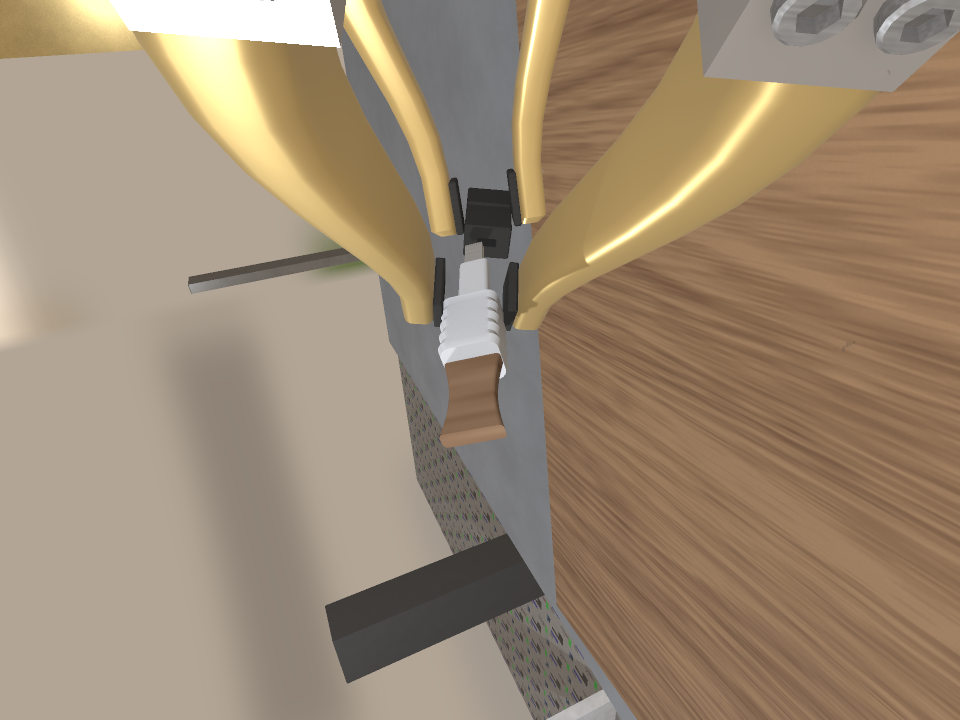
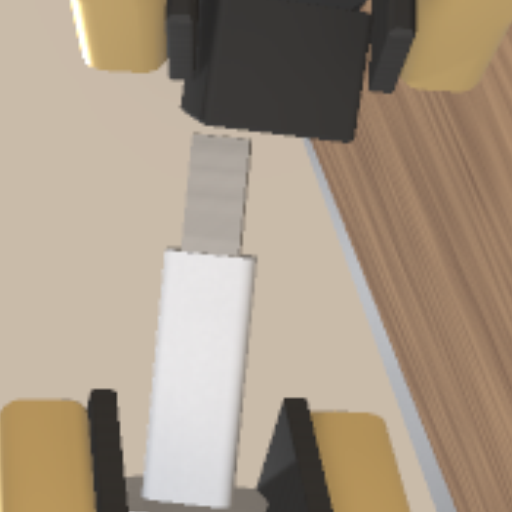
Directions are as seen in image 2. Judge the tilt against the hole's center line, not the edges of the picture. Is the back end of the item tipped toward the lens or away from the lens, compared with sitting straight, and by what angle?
Toward the lens, 4.1°
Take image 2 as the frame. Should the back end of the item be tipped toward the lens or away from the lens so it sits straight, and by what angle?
Away from the lens, 4.1°
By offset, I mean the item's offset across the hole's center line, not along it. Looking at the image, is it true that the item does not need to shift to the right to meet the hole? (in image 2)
No
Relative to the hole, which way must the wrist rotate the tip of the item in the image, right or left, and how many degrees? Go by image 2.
Right, 2.8 degrees
